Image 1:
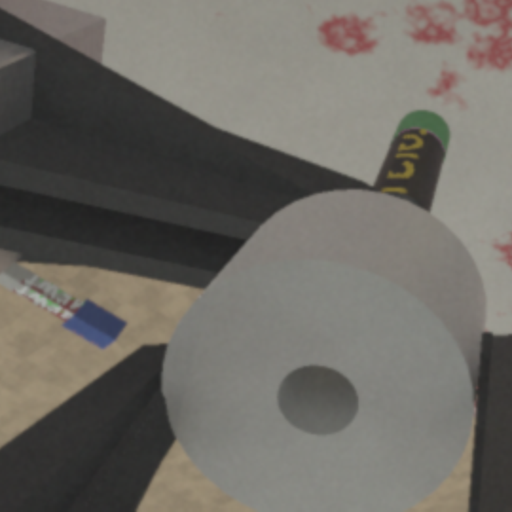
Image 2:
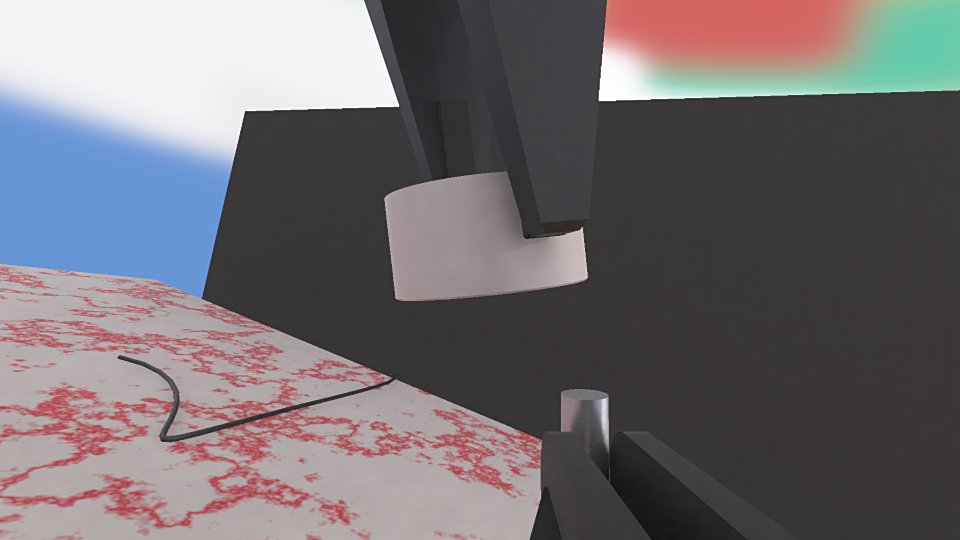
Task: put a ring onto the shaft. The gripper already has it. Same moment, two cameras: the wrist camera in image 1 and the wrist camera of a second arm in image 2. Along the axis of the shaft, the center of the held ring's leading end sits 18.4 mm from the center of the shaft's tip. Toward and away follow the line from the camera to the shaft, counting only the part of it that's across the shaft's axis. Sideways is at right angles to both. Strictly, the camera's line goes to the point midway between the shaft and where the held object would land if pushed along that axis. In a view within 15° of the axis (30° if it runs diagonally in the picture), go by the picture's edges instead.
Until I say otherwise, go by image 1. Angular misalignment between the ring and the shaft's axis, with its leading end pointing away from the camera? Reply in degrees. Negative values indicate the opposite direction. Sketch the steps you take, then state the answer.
Leading end at (360, 306)
10 mm back along its center line: (337, 357)
If it were straight, that would be at (340, 365)
The difference has a component of 7.1 px towards the camera
At about 6.64 px/mm, that's 7.1 / 6.64 = 1.1 mm
Its back end leans asin(1.1 / 10) = 6° that way, so its leading end points away from the camera
Answer: 6

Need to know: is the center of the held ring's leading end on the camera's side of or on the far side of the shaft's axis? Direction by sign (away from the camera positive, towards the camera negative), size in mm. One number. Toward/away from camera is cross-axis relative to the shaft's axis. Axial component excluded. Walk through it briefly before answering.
Image 1: leading end at (360, 306), shaft at (365, 303)
Image 2: leading end at (491, 288), shaft at (584, 394)
Let g be the gap along the axis, d the offset away from image 1's camera, and s the offset to the right in image 1
s ≈ -0.6 mm
In image 1 it looks 0.4 mm out along the axis: 0.67 g + 0.74 d = 0.4
In image 2 it looks 17.2 mm out along the axis: 0.97 g + 0.04 d + 0.22 s = 17.2
Solving: g = 18.5 mm, d = -16.2 mm
Answer: -16.2

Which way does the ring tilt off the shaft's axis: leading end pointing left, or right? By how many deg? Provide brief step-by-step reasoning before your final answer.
Leading end at (360, 306)
10 mm back along its center line: (337, 357)
If it were straight, that would be at (340, 365)
The difference has a component of 5.0 px left
At about 8.68 px/mm, that's 5.0 / 8.68 = 0.6 mm
Its back end leans asin(0.6 / 10) = 3° that way, so its leading end points right
Answer: 3° right

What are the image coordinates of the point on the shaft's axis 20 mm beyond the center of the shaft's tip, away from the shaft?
(331, 404)

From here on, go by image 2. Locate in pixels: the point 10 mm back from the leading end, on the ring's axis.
(485, 231)

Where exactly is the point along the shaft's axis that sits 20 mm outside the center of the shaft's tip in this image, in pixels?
(583, 279)

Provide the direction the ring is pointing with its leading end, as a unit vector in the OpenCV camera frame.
[0.11, 0.99, 0.02]

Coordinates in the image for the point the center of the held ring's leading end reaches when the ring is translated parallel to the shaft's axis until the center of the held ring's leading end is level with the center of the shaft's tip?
(491, 394)

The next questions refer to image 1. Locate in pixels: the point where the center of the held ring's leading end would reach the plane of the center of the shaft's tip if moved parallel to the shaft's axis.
(389, 224)
